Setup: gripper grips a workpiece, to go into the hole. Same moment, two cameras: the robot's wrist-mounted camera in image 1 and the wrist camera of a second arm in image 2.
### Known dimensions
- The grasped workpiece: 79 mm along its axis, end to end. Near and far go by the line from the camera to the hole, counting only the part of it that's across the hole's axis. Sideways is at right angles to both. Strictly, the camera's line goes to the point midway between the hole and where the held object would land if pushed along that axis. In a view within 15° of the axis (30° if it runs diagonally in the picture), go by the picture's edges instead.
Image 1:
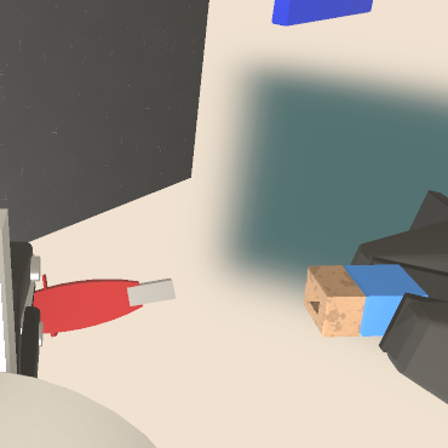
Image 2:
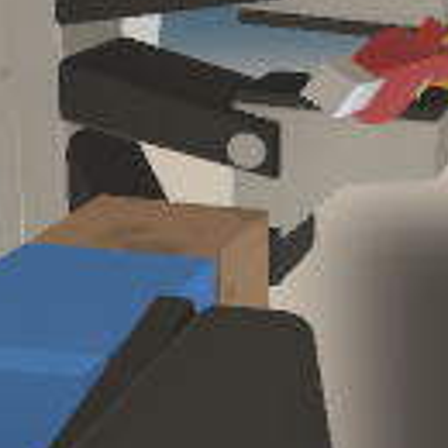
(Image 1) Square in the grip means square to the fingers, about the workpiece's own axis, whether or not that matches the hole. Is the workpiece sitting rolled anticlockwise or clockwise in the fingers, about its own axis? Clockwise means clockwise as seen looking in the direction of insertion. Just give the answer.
Anticlockwise

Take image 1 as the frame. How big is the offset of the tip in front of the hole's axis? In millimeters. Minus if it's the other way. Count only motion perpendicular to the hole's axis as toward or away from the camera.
4

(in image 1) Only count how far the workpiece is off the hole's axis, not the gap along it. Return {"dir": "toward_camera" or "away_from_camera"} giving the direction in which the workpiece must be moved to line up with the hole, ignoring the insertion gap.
{"dir": "away_from_camera"}

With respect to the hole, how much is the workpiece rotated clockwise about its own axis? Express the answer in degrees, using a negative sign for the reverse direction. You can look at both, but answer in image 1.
-31

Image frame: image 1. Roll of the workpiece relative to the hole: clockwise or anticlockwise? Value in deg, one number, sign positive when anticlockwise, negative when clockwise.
31

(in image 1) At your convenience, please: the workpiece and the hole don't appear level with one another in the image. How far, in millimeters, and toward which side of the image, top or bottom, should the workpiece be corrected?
Toward the bottom, 3 mm

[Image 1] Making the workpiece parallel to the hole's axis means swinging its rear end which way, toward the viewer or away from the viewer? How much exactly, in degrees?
Toward, 6 deg

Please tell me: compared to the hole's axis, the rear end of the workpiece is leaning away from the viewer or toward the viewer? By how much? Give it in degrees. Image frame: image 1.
Away, 6 deg

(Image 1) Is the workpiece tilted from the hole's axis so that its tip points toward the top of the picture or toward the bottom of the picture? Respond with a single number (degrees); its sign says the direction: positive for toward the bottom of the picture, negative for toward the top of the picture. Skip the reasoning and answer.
-8

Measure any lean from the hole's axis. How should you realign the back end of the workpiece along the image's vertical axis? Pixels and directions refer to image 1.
Tilt it up
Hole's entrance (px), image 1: [314, 300]
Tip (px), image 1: [173, 288]
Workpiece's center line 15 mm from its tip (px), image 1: [110, 298]
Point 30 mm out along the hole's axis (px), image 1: [191, 302]
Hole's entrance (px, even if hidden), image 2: [188, 275]
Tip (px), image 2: [329, 89]
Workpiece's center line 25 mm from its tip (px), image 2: [391, 74]
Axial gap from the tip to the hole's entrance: 35 mm
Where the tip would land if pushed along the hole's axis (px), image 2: [170, 205]
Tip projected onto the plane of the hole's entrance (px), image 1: [319, 285]

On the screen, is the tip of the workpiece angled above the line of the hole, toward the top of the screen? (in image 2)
Yes

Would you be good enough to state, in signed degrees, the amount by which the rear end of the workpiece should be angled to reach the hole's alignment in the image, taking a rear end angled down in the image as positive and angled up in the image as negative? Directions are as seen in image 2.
-6°
